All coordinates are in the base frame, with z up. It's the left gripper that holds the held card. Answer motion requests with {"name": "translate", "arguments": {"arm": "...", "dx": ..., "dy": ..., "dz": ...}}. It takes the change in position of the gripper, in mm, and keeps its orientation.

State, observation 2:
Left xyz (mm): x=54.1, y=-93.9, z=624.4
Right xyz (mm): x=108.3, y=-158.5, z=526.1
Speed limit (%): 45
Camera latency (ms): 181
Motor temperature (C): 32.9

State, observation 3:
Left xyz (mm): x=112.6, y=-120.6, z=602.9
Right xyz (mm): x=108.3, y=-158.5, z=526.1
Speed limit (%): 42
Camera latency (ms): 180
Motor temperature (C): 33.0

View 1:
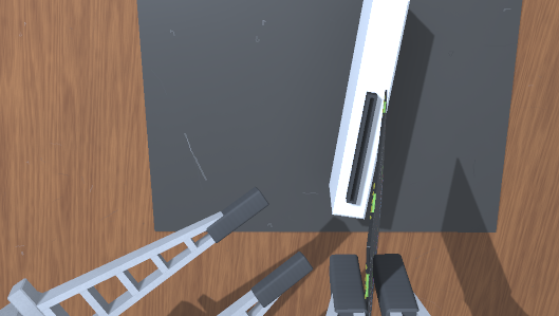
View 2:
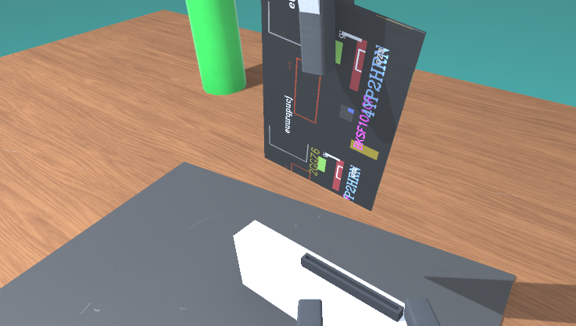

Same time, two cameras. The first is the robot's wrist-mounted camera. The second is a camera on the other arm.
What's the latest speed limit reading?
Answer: 42%
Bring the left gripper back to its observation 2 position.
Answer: {"name": "translate", "arguments": {"arm": "left", "dx": -58.5, "dy": 26.7, "dz": 21.5}}
